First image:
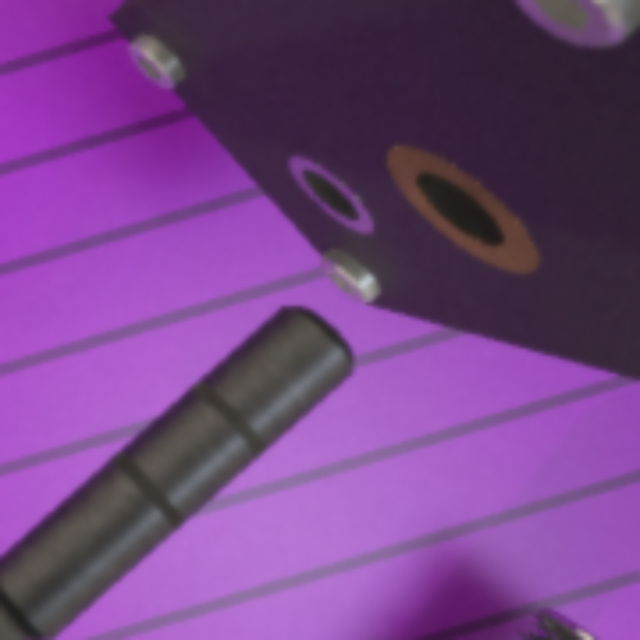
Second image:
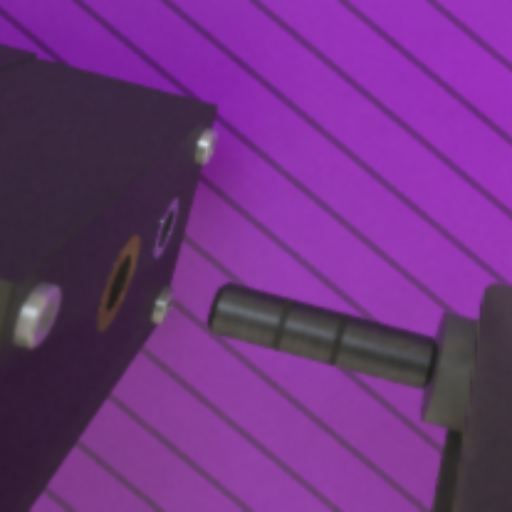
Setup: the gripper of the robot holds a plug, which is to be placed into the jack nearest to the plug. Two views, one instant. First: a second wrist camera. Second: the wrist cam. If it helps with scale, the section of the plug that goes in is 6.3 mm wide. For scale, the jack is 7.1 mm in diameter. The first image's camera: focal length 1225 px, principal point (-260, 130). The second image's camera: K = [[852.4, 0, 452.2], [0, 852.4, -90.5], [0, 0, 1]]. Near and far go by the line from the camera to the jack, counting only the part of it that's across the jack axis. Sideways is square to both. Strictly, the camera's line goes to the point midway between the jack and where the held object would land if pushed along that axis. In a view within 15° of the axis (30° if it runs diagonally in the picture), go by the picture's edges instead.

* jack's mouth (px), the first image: (459, 208)
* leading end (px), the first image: (327, 330)
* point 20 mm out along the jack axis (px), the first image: (248, 397)
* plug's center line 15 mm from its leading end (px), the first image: (168, 471)
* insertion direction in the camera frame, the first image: [0.74, -0.67, 0.00]
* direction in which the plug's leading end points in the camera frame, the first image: [0.75, -0.66, 0.00]
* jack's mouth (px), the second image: (119, 282)
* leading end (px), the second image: (213, 305)
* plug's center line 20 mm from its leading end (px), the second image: (360, 344)
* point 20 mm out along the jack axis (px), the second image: (266, 320)
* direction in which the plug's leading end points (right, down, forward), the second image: [-0.96, -0.26, -0.01]
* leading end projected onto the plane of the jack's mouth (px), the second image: (119, 280)
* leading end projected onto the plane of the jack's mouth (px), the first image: (461, 210)
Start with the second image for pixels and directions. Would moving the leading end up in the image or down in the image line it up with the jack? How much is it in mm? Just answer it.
0.2 mm down
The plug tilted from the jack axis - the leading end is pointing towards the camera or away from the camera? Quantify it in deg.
0°
